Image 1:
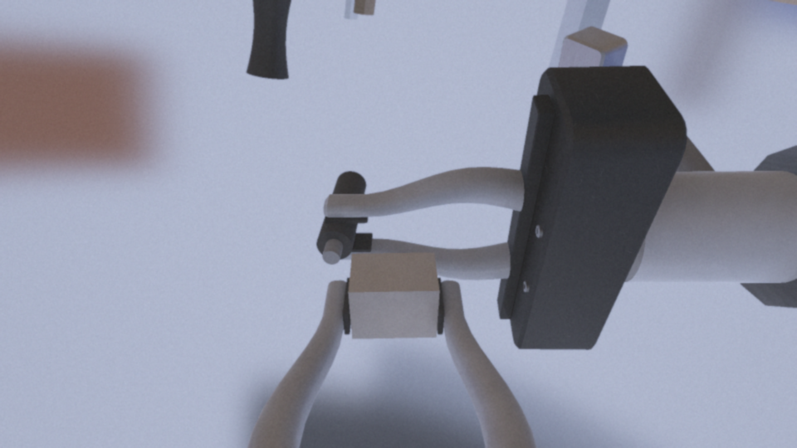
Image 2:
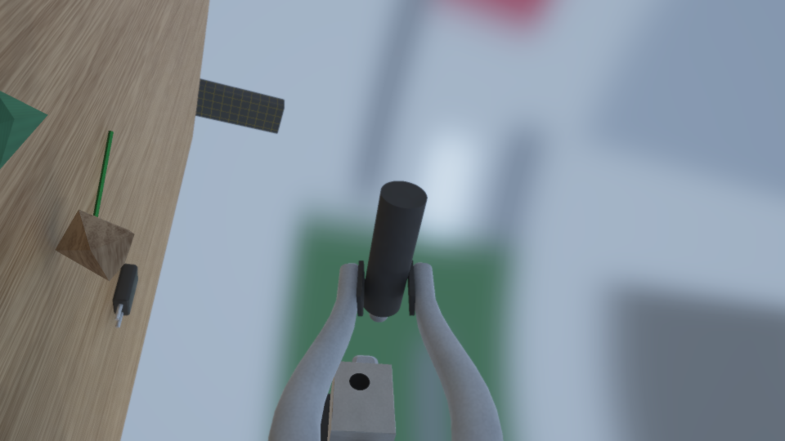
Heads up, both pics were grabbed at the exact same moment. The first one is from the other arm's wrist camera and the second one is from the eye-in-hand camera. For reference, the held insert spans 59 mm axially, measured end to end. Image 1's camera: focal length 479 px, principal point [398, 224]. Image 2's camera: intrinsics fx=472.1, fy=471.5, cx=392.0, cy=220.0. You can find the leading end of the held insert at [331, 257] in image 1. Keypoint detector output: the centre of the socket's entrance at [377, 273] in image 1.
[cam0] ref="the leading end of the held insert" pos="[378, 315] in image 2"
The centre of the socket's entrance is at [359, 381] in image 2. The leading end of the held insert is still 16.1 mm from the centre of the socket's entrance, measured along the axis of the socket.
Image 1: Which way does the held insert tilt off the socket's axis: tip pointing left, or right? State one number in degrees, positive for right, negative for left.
-5

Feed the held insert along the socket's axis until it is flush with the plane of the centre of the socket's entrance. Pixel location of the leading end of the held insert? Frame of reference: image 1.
[327, 284]

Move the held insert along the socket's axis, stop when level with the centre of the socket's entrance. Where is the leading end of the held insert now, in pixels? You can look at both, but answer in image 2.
[372, 343]

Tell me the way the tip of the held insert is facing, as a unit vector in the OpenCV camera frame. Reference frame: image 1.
[-0.06, 0.58, -0.81]

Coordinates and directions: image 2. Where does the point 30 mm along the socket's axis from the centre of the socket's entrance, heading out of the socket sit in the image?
[370, 325]

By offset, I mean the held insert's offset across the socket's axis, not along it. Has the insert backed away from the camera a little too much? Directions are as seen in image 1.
Yes

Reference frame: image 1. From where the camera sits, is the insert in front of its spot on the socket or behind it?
behind

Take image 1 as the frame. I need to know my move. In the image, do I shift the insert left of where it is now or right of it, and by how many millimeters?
Right of it, 18.7 mm

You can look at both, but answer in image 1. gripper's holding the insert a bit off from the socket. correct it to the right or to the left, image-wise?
to the right

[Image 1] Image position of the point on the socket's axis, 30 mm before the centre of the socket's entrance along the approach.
[378, 226]

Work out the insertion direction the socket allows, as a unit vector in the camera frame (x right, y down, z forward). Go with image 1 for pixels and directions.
[0.02, 0.57, -0.82]

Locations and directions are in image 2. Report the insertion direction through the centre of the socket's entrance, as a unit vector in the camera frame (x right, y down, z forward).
[-0.16, 0.83, 0.54]

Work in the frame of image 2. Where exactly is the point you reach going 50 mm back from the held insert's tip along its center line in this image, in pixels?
[399, 216]

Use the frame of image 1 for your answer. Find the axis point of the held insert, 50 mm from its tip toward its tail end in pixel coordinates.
[348, 193]
